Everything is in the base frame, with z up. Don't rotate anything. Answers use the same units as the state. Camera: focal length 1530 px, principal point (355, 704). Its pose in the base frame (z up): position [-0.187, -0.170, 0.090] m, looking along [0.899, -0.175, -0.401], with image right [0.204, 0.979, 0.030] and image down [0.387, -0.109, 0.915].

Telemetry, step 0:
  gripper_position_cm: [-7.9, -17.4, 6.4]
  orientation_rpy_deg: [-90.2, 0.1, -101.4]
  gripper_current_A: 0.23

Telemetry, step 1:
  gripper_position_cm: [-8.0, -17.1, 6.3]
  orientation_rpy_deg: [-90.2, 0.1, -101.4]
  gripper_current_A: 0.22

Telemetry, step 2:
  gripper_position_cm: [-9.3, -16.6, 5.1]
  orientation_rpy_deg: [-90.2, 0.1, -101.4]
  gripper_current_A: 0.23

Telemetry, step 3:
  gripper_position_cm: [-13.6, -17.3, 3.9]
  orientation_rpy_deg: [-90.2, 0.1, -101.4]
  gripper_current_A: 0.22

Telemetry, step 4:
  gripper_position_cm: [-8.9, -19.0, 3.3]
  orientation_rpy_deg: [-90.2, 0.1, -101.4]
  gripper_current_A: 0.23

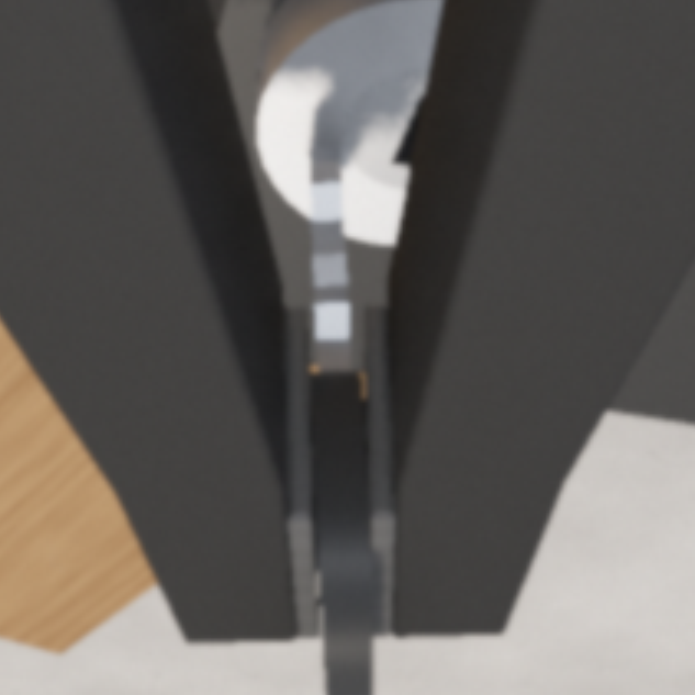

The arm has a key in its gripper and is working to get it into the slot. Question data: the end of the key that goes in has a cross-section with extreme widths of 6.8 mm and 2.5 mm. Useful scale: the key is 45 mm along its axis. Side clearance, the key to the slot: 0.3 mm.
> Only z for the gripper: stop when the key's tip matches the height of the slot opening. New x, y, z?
[-8.9, -19.0, 3.3]
